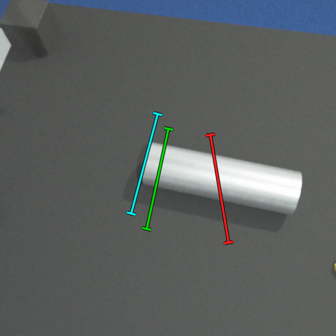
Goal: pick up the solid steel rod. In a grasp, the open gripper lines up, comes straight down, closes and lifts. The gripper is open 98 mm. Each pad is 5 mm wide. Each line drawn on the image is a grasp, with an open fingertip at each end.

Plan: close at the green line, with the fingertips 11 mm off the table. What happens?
It swings in the fingers, since they grip too far from its center of mass.
